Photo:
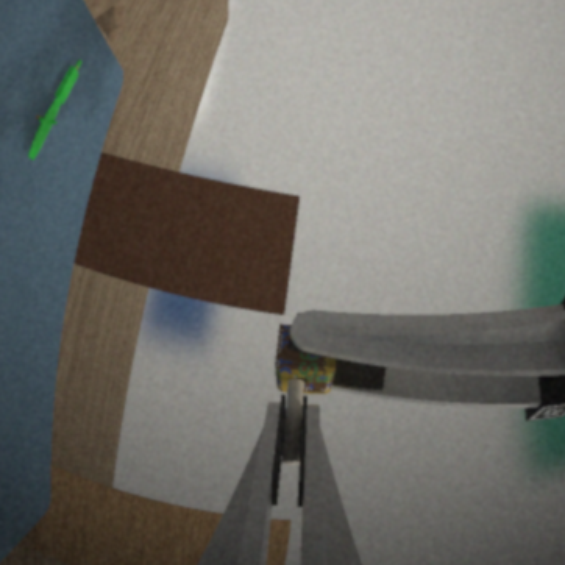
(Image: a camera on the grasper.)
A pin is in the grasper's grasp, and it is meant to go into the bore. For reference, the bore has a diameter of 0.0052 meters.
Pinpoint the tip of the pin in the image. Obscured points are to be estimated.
(295, 381)
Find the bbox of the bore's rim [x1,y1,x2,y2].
[292, 377, 309, 383]
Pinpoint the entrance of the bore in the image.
(300, 380)
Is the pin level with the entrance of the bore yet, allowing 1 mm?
Yes
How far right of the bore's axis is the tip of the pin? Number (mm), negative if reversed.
-1.6
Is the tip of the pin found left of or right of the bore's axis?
Left
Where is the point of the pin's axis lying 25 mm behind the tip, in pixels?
(291, 450)
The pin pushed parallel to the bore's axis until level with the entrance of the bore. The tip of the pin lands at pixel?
(295, 380)
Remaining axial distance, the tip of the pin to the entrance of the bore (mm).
0.2 mm
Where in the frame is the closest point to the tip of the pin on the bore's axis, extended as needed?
(300, 381)
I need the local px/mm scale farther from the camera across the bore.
1.1
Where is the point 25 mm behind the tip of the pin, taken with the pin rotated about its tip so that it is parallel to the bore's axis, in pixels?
(290, 451)
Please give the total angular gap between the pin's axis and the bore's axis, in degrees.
3°
